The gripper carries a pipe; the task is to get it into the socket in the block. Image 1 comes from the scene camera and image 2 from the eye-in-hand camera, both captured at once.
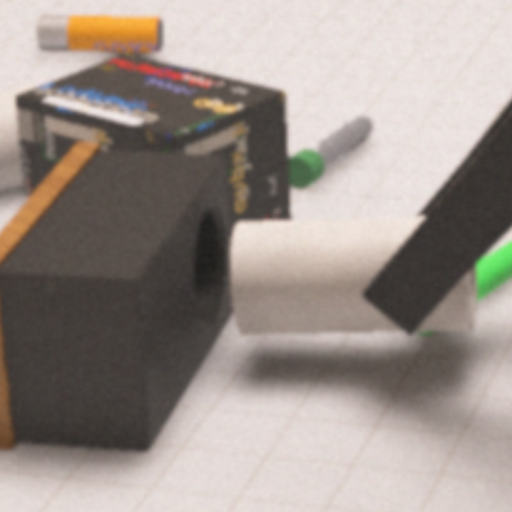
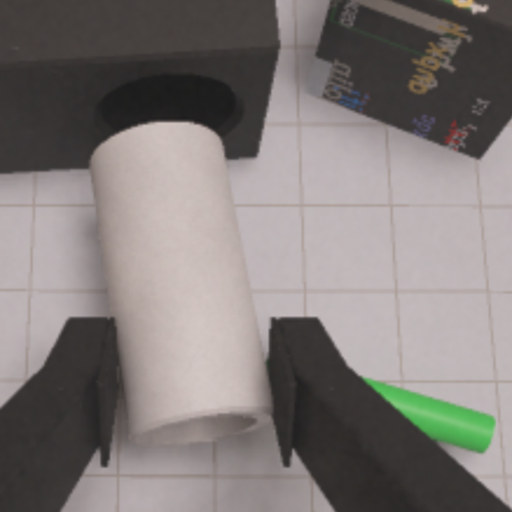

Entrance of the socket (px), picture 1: (210, 265)
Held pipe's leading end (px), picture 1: (241, 279)
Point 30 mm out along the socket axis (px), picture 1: (311, 270)
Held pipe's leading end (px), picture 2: (156, 159)
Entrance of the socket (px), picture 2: (169, 116)
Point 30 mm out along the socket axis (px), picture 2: (177, 233)
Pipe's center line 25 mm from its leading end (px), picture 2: (172, 255)
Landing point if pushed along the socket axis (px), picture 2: (153, 121)
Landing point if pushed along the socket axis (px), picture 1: (207, 277)
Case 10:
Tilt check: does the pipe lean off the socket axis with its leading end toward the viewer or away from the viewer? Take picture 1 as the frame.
Toward
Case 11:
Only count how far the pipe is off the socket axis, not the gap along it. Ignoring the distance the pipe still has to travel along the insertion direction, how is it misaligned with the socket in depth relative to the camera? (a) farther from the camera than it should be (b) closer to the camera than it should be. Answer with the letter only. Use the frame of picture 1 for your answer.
b
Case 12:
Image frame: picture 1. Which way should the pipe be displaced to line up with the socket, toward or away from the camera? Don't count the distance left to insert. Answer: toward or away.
away
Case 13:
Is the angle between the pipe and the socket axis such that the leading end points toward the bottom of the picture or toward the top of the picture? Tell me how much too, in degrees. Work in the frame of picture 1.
5° down
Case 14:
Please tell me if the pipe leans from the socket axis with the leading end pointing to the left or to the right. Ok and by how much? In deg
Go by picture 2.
5° left
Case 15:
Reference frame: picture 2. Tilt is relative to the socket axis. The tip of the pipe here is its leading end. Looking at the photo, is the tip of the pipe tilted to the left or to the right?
To the left.
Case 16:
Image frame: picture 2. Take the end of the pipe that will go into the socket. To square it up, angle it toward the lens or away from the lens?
Toward the lens
